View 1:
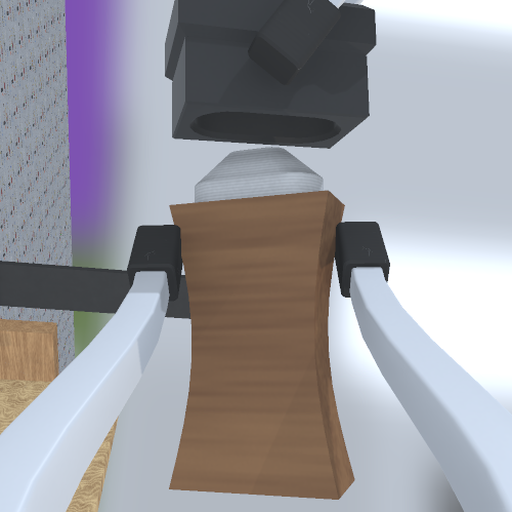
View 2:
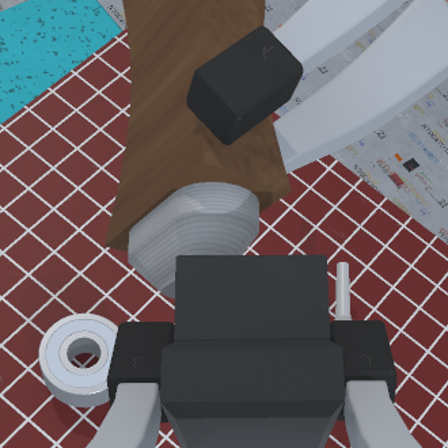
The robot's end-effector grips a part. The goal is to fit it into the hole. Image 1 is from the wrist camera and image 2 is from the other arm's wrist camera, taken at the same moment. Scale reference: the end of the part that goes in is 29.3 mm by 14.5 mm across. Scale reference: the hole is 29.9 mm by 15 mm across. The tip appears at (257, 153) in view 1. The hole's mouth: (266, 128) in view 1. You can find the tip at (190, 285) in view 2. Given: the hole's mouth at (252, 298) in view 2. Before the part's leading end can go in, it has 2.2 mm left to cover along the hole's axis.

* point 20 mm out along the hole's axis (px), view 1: (268, 223)
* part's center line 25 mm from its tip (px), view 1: (259, 264)
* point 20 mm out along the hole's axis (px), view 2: (251, 190)
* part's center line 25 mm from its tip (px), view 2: (192, 152)
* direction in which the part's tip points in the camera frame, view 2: [0.02, 0.95, -0.31]
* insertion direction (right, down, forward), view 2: [0.02, 0.95, -0.31]
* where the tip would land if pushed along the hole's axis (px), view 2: (190, 298)
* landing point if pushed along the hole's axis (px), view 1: (257, 143)
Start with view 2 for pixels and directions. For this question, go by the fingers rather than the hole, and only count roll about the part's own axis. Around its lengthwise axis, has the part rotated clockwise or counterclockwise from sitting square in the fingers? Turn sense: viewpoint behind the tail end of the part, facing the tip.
counterclockwise
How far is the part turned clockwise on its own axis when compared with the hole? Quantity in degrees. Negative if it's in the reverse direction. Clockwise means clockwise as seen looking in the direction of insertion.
-34
